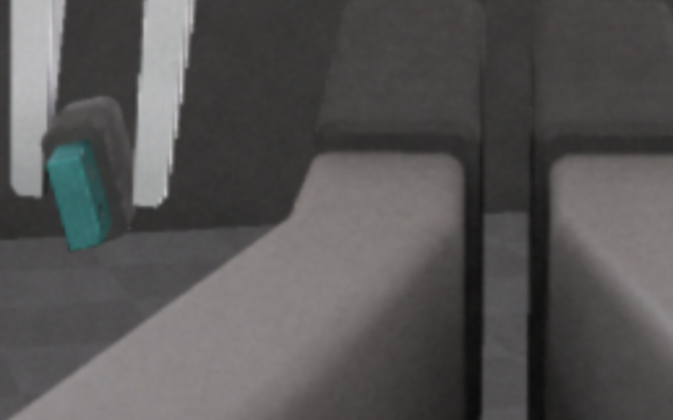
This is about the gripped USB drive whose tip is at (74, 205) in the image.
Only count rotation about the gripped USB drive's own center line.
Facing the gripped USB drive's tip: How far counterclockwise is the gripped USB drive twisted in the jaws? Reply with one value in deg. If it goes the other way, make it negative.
+18.8

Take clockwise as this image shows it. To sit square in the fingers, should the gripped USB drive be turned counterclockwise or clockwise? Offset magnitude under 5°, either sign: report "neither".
clockwise

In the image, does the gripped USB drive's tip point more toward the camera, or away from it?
toward

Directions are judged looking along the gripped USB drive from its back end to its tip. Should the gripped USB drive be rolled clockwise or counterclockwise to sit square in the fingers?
counterclockwise

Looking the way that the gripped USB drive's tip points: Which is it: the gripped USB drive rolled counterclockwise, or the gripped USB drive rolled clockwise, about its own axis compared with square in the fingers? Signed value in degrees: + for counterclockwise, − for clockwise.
-18.8
